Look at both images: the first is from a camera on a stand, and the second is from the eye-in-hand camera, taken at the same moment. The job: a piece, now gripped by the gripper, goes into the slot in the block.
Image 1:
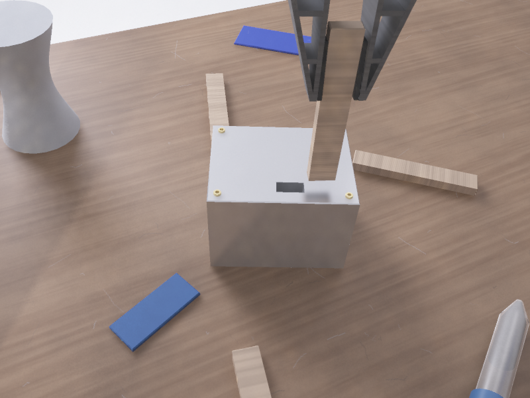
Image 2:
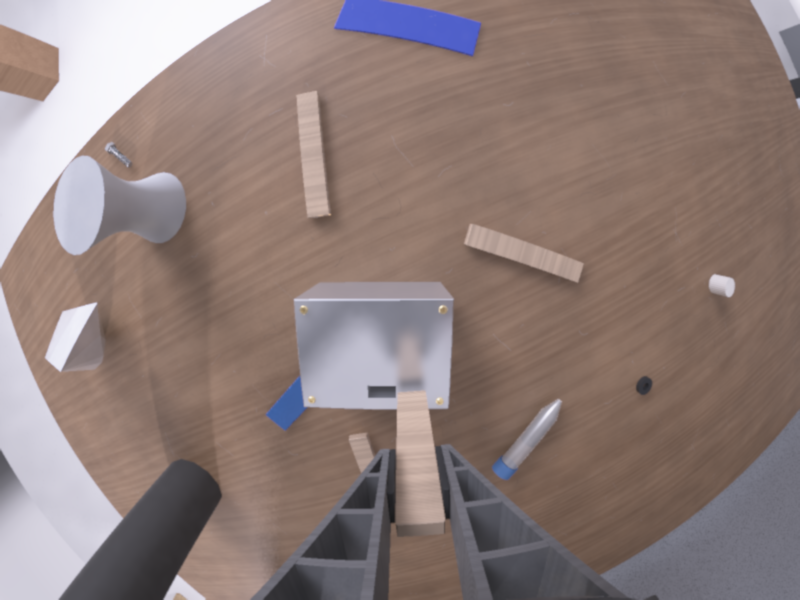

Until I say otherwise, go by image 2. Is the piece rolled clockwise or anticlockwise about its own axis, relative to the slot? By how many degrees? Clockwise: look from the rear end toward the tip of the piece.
Anticlockwise, 4 deg

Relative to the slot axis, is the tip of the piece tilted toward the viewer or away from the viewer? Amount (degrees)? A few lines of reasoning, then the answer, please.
If it were straight, the piece would be seen about 28° from end-on
It's seen about 28° from end-on
Its rear end leans 28 - 28 = 0°
Final answer: 0 deg

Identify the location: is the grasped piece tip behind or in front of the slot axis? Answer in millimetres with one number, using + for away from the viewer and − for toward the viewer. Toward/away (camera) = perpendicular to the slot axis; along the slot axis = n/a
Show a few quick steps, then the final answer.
Image 2: tip at (411, 396), slot at (381, 392)
Image 1: tip at (320, 176), slot at (290, 187)
Let g be the gap along the axis, d the offset away from image 2's camera, and s the offset to the right in image 2
s ≈ 16.2 mm
In image 2 it looks 0.8 mm out along the axis: 0.46 g + 0.89 d - 0.08 s = 0.8
In image 1 it looks 7.5 mm out along the axis: 0.7 g - 0.71 d + 0.07 s = 7.5
Solving: g = 7.5 mm, d = -1.5 mm
Final answer: -1.5

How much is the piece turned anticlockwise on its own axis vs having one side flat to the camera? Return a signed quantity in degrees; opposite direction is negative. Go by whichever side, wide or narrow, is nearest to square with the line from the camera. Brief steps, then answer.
Across its tip, its midline runs from (398, 397) to (424, 395)
Square to the camera, that would run from (398, 397) to (424, 395)
So it's rolled about 0°
Final answer: 0
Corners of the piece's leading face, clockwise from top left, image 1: (307, 173), (332, 172), (334, 180), (309, 181)
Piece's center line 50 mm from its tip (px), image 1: (333, 102)
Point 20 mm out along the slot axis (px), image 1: (293, 160)
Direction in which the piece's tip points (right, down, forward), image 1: [-0.04, 0.68, 0.74]
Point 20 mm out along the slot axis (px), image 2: (379, 410)
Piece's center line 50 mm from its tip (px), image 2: (415, 454)
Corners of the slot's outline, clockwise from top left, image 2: (367, 385), (395, 385), (396, 398), (368, 397)
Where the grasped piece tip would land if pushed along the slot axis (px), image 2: (411, 390)
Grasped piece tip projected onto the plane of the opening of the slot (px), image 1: (319, 186)

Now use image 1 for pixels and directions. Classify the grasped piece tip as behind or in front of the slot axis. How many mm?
Behind, 3.7 mm
